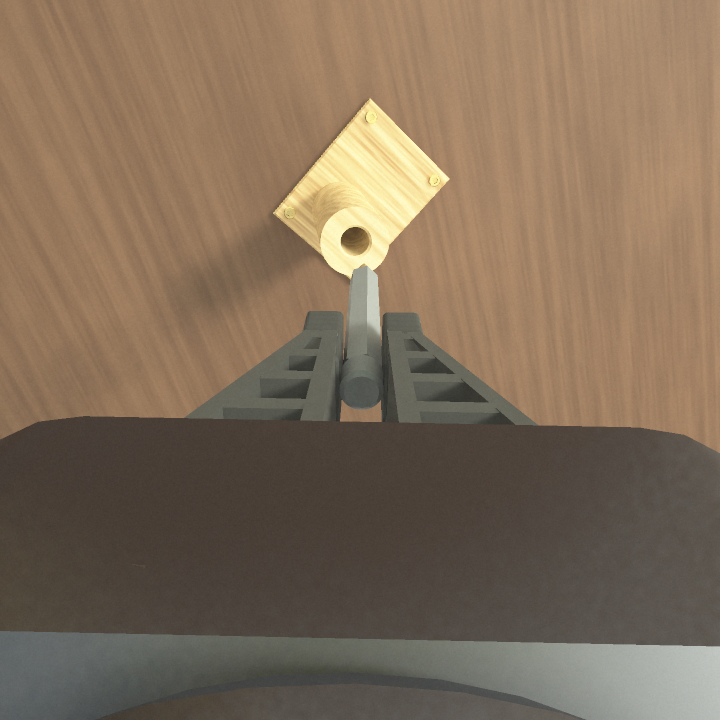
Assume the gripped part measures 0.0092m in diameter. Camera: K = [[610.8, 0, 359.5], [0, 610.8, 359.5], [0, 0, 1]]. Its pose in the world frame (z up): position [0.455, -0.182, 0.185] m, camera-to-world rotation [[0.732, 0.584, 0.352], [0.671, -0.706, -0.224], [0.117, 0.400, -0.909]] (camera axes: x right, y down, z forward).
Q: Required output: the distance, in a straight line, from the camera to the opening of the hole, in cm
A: 23.1 cm
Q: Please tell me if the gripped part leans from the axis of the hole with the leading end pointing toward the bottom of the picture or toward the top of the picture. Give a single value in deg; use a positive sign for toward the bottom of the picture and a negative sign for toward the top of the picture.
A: -1
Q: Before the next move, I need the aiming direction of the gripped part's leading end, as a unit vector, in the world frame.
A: [0.08, 0.10, -0.99]
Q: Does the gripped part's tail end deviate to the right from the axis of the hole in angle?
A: no
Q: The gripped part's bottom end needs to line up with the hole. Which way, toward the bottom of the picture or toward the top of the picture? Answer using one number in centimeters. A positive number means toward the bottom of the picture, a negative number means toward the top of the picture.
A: -0.33
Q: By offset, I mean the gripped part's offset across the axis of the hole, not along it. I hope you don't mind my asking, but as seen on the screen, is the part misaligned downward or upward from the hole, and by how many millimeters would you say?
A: Downward, 3.3 mm
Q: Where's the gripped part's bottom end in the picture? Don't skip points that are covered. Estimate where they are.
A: (364, 264)
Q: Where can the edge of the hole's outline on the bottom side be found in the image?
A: (355, 256)
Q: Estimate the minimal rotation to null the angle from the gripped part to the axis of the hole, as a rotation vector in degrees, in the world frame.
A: [-6, 5, 0]
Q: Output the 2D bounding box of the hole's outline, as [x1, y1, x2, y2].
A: [340, 227, 369, 256]
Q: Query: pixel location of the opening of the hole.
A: (355, 242)
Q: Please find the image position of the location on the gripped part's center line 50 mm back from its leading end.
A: (363, 315)
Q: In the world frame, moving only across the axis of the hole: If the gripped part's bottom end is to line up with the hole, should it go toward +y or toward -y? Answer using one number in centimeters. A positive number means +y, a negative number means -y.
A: +0.19
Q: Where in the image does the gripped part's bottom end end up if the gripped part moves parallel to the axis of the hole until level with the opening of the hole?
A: (357, 250)
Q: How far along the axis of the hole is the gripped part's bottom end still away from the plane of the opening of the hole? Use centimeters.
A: Can't tell exactly when looking along the axis: probably 0.20 to 2.60 cm. A look from the side would help.
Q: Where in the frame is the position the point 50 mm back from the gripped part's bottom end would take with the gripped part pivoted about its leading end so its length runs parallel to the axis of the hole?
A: (386, 312)
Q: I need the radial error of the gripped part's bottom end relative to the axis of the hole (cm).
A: 0.34 cm
